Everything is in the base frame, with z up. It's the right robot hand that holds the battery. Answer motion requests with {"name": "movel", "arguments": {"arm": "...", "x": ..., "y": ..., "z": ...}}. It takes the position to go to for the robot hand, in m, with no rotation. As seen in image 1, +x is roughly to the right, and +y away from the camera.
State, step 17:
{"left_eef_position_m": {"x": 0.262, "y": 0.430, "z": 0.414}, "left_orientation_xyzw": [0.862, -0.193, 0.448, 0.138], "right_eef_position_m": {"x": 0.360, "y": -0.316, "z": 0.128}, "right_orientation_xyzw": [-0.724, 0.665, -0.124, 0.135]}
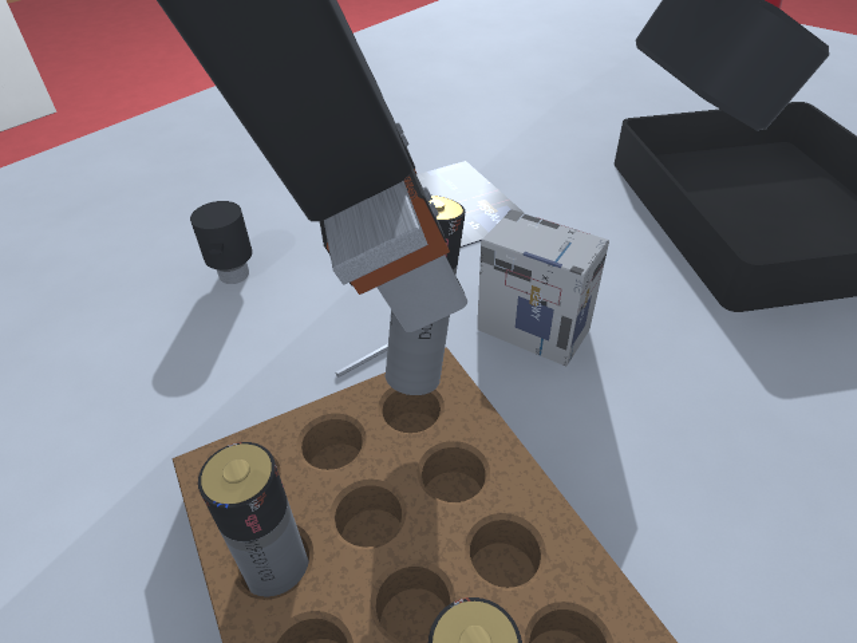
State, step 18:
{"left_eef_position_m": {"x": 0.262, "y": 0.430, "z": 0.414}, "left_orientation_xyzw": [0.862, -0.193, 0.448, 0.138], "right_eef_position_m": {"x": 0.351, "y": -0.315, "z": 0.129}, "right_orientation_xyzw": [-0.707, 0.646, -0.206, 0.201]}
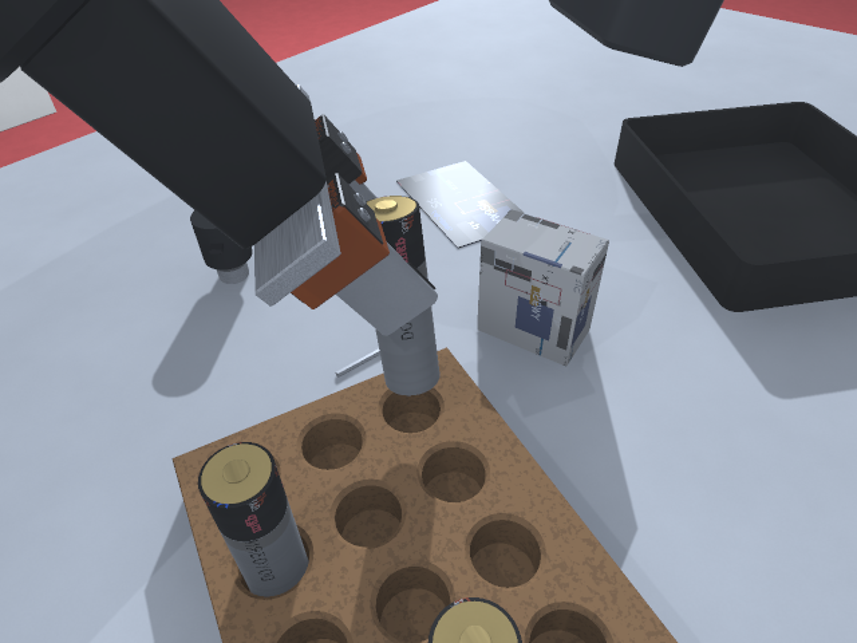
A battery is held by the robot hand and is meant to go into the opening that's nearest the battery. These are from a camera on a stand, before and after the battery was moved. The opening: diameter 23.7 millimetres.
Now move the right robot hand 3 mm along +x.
{"name": "movel", "arguments": {"arm": "right", "x": 0.354, "y": -0.315, "z": 0.129}}

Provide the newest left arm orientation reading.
[0.862, -0.193, 0.448, 0.138]
